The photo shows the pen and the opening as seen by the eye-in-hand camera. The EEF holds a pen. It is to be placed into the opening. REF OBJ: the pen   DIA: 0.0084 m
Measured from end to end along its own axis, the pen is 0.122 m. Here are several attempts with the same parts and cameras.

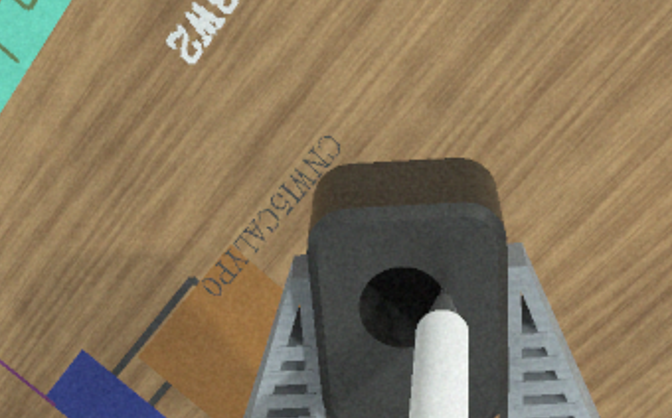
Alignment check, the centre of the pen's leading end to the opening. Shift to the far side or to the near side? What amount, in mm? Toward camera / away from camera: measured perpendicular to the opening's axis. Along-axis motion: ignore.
Far side, 3.0 mm
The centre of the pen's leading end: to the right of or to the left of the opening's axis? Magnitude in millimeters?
Right, 7.2 mm
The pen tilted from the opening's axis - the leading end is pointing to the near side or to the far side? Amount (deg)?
0°

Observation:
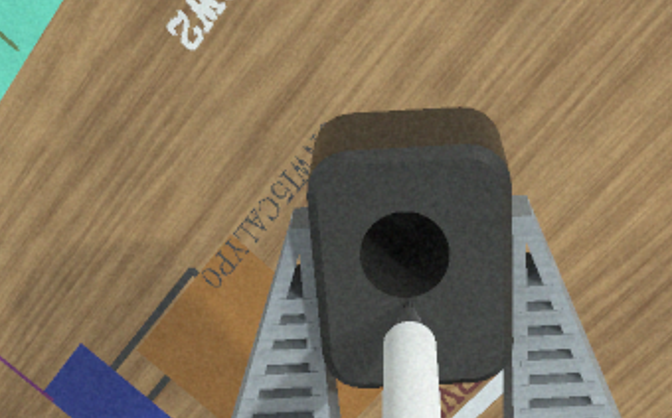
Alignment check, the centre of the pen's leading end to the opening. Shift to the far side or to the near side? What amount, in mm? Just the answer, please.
Near side, 8.5 mm
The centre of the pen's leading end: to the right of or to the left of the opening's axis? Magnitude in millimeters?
Right, 0.3 mm
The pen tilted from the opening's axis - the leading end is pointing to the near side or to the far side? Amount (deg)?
0°

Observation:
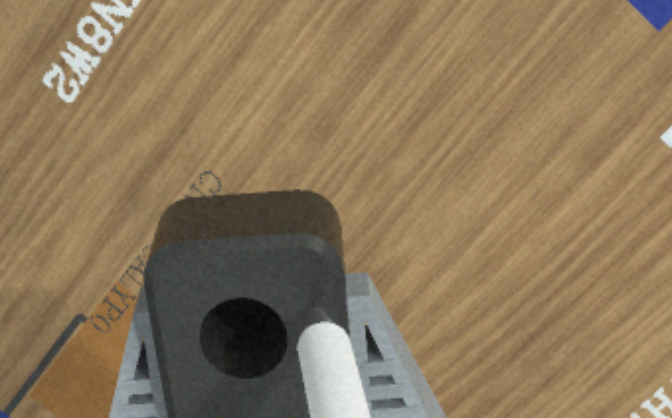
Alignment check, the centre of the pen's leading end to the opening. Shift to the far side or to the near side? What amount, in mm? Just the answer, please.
Far side, 7.5 mm
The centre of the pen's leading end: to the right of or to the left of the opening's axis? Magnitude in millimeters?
Right, 11.7 mm

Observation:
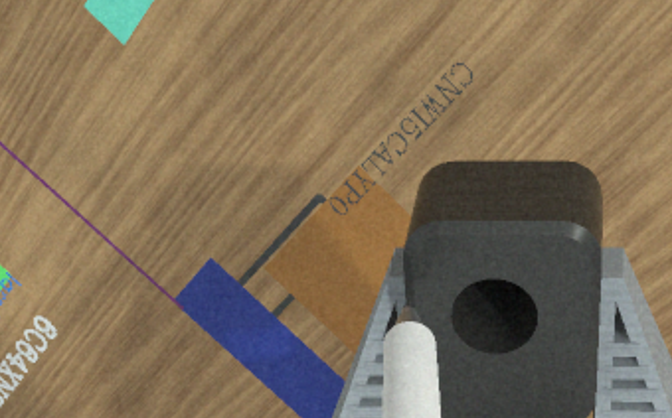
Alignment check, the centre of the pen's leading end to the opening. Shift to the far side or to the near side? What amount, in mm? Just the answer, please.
Far side, 1.8 mm
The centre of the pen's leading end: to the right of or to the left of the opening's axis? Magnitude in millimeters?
Left, 15.1 mm
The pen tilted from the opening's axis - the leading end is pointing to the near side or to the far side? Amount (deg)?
Far side, 9°
